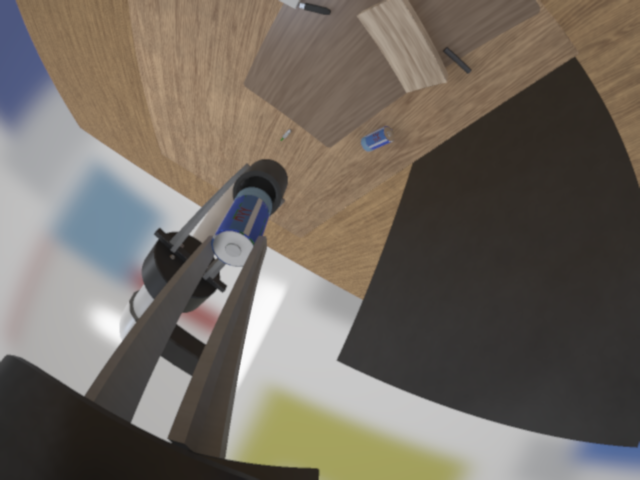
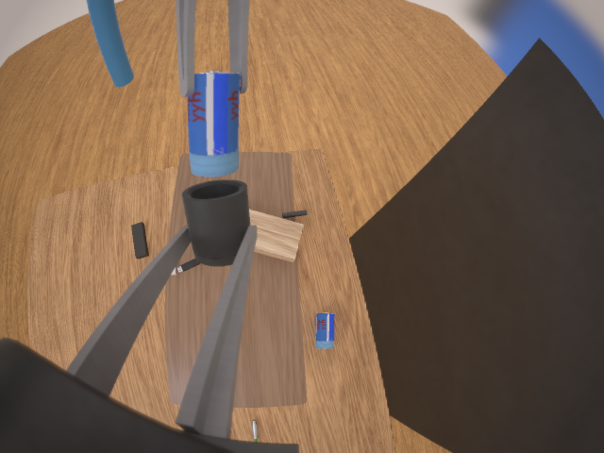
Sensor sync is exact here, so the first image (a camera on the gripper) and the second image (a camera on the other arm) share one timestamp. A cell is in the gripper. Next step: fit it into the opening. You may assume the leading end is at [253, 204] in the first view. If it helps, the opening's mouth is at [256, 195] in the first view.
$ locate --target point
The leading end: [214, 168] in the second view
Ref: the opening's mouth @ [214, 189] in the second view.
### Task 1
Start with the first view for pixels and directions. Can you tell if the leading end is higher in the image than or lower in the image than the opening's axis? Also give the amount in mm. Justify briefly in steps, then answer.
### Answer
Leading end at [253, 204], opening at [256, 195]
Gap along the axis ≈ 11.7 mm
Pushed straight in, it lands at [257, 198]
Its miss has a component of 3.0 px toward the bottom of the picture
Scale that way ≈ 1.3 px/mm
Offset = 3.0 / 1.3 = 2.3 mm
Final answer: 2.3 mm lower
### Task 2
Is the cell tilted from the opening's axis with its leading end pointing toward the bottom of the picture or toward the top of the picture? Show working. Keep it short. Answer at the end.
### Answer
Leading end at [253, 204]
50 mm back along its center line: [233, 249]
If it were straight, that would be at [232, 240]
The difference has a component of 9.8 px toward the bottom of the picture
At about 1.65 px/mm, that's 9.8 / 1.65 = 5.9 mm
Its rear end leans asin(5.9 / 50) = 7° that way, so its leading end points toward the top of the picture
Final answer: Up
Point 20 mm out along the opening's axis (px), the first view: [249, 205]
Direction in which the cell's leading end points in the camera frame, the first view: [0.03, -0.58, 0.82]
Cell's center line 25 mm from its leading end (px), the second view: [213, 122]
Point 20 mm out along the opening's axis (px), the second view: [210, 153]
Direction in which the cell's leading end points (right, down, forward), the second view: [-0.08, 0.86, 0.51]
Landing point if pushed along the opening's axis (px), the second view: [217, 189]
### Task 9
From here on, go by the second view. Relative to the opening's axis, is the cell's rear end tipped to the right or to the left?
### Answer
Right
